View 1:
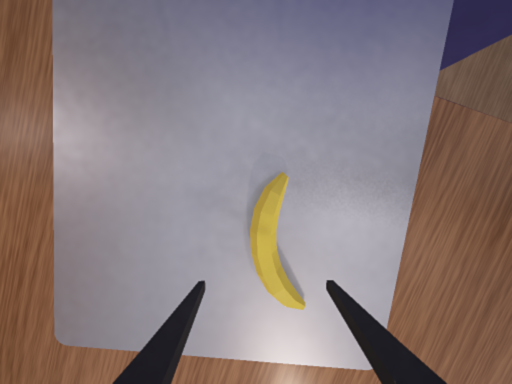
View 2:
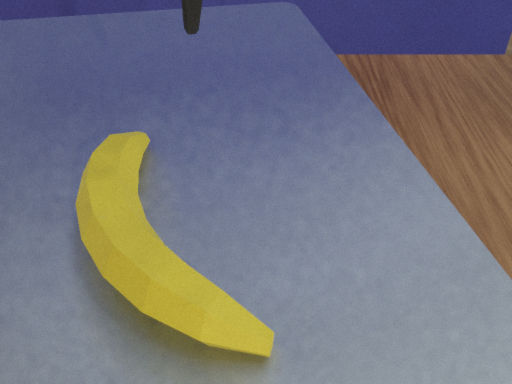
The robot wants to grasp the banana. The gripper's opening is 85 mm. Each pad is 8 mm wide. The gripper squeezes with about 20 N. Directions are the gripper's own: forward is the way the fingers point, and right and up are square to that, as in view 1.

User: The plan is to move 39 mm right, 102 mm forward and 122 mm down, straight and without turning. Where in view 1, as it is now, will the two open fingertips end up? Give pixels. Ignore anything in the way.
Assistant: [257, 329] and [324, 329]

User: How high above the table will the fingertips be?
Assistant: -10 mm

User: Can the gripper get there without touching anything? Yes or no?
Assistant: No
